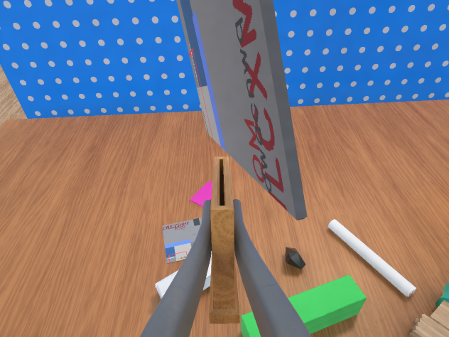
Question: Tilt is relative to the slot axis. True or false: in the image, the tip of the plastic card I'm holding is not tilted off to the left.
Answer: True
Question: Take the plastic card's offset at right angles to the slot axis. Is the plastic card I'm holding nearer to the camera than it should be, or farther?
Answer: It's nearer than it should be.
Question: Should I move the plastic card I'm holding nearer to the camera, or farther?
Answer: I should move it farther.
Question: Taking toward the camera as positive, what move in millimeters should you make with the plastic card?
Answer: -65.8 mm
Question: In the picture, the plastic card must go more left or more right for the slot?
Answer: More left
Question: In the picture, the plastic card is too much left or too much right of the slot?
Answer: Too much right
